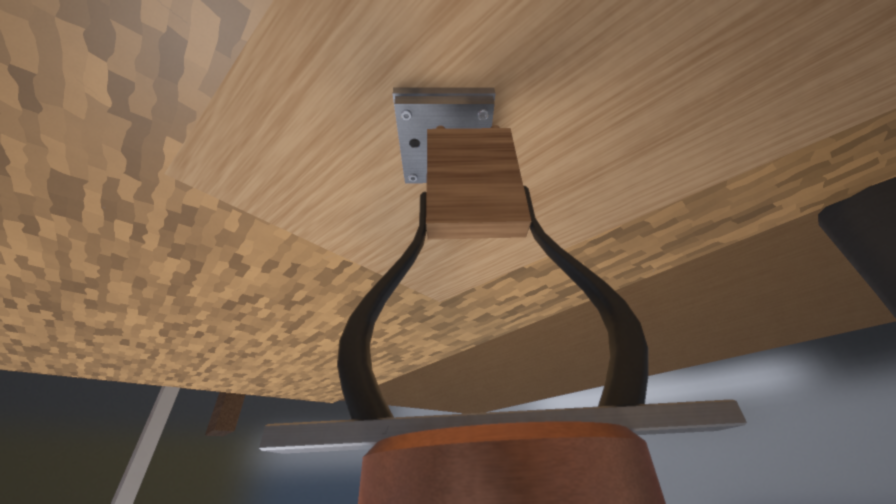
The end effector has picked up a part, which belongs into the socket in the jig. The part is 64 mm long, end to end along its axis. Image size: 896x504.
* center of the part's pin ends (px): (467, 128)
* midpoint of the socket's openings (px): (439, 143)
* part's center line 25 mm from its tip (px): (471, 162)
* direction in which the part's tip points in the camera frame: [-0.04, -0.82, 0.57]
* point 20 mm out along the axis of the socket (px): (439, 167)
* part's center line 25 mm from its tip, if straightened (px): (471, 162)
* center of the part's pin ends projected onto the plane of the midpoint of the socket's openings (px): (466, 115)
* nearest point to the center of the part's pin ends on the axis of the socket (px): (439, 156)
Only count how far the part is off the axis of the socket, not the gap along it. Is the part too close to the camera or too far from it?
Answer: Too close
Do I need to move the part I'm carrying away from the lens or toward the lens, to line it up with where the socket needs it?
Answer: I need to move it away from the lens.
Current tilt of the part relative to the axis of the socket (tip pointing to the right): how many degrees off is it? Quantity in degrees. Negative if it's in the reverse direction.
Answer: 0
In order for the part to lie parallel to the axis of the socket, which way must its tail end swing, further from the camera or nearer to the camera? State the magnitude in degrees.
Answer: 0°
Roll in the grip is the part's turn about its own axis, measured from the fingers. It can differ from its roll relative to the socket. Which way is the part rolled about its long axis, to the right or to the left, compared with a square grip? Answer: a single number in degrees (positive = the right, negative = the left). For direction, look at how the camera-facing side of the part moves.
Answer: 4
